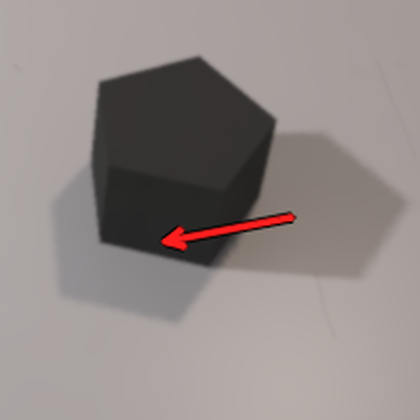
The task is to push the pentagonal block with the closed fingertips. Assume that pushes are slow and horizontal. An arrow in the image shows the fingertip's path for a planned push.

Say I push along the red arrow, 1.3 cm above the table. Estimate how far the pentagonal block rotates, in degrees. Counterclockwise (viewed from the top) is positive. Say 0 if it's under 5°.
-33

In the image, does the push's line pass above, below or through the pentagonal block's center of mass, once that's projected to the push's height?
Below it

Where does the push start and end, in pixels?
From (291, 217) to (165, 241)
